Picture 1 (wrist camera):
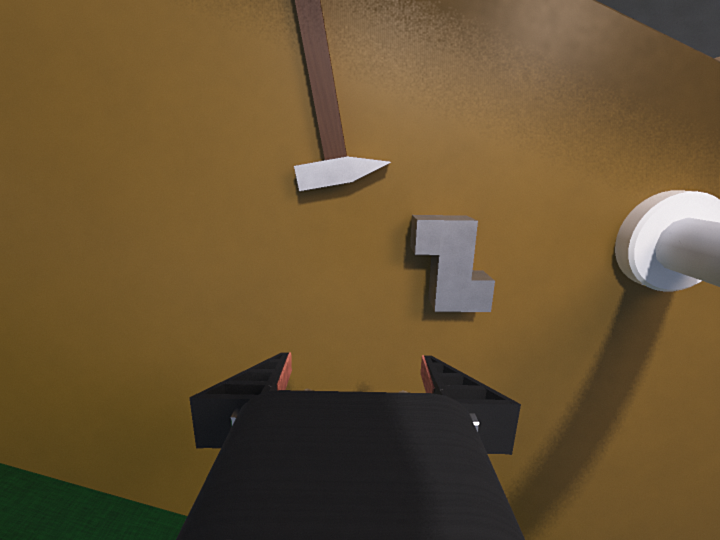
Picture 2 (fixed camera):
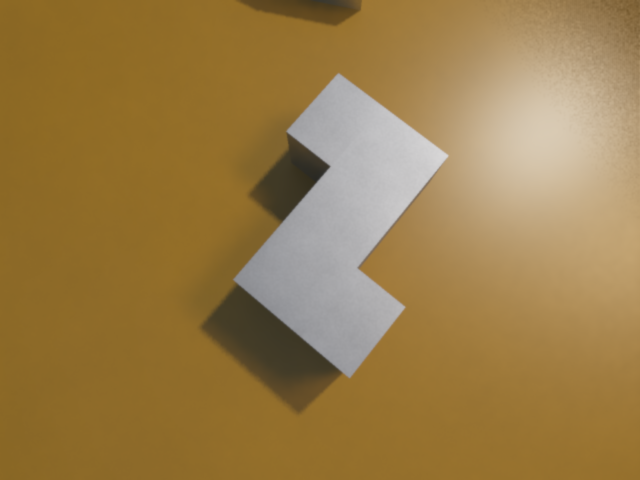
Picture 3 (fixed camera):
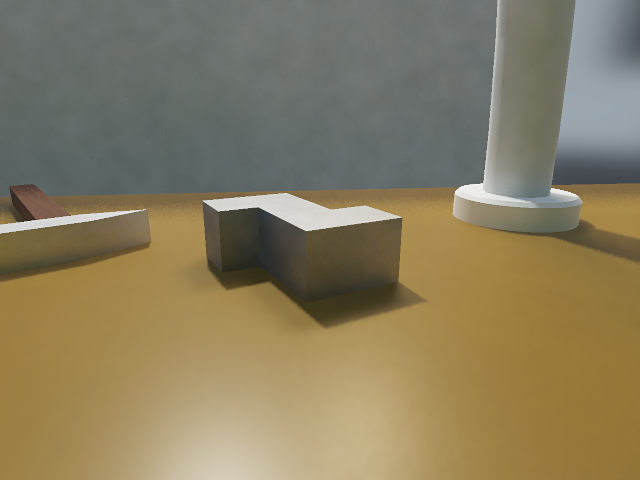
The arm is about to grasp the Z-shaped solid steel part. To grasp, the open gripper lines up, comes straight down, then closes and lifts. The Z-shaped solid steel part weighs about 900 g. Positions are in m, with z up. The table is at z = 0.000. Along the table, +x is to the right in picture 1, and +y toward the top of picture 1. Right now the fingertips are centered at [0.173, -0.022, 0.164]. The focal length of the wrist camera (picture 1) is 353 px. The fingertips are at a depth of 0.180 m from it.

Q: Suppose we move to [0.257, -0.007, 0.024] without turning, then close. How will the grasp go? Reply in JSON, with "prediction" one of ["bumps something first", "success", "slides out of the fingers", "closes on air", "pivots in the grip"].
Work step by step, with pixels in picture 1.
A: Open fingertips: [415, 261] and [490, 263]
Their height above the table: 0.024 m
Way in: clear.
The fingers overlap it by 0.008 m from their tips.
Width at the pads: 0.029 m
Once gripped, the pads press on it head-on.
Weight: about 900 g
Center of mass: [451, 262], 0.002 m horizontally from the middle of where it's gripped
The pads can hold that.
Answer: {"prediction": "success"}

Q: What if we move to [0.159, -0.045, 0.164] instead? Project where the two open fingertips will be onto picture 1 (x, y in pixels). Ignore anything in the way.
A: [267, 401] and [392, 403]

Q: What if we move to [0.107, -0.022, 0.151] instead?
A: [174, 349] and [295, 351]

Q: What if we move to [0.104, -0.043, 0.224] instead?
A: [74, 501] and [255, 504]

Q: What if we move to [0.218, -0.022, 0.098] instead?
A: [374, 310] and [469, 312]
